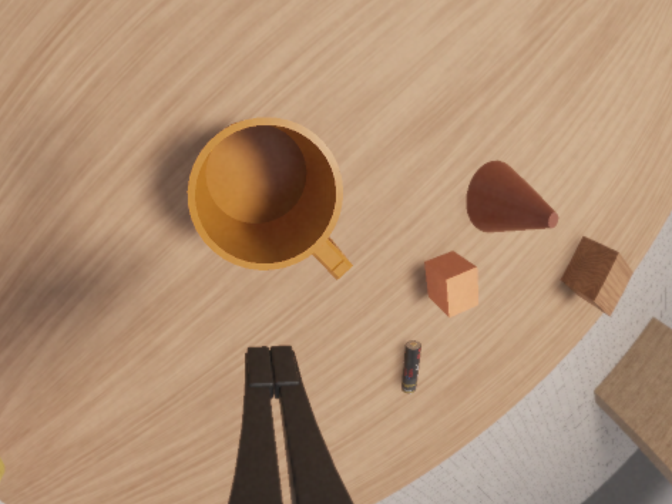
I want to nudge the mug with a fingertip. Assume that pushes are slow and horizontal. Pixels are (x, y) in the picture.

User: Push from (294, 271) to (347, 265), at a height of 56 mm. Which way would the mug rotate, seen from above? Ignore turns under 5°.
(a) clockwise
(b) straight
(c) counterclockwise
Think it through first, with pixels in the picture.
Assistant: In the picture, it goes mostly right.
The center of mass is at (267, 188). Projected to the push's height, it's at (271, 196).
The push's line passes below the center of mass.
Pushing right, below the center of mass, turns it counterclockwise.
Answer: c
